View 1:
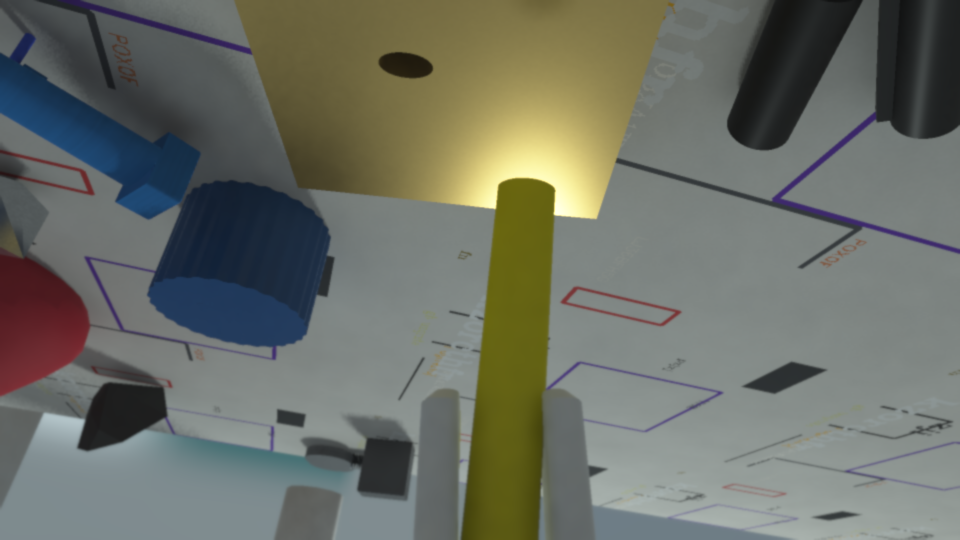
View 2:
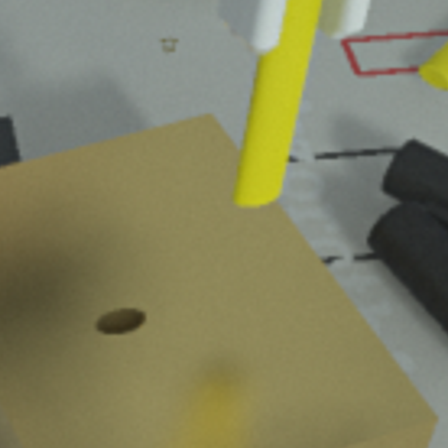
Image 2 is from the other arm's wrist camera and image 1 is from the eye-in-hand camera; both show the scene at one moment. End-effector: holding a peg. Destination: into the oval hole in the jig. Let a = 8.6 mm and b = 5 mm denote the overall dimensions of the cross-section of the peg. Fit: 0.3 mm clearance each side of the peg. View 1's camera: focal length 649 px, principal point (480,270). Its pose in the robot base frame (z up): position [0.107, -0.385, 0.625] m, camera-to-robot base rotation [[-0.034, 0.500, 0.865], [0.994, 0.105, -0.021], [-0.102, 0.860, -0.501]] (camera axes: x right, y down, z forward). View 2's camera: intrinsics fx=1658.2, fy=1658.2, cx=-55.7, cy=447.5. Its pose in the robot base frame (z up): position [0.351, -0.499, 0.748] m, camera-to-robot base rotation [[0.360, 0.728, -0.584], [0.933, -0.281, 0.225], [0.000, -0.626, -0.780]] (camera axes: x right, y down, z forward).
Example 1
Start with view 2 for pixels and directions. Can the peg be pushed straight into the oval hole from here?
Not yet. Turn the peg 2 deg clockwise, as seen from its tail end. Move the peg 18.5 mm left and 11.1 mm towards the camera. Then push it straight in.
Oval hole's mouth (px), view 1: (405,65)
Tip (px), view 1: (526,185)
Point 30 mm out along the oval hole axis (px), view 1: (372,214)
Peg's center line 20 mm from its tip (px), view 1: (517,305)
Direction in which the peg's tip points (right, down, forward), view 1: [0.10, -0.86, 0.50]
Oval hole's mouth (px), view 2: (121,321)
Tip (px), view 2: (255,197)
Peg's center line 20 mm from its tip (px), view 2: (275,98)
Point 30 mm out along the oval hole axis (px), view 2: (137,188)
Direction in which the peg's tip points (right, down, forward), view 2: [0.00, 0.63, 0.78]
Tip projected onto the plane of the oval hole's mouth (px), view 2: (237,291)
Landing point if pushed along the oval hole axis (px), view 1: (535,81)
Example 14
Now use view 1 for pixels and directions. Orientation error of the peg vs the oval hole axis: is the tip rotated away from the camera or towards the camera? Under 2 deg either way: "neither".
neither
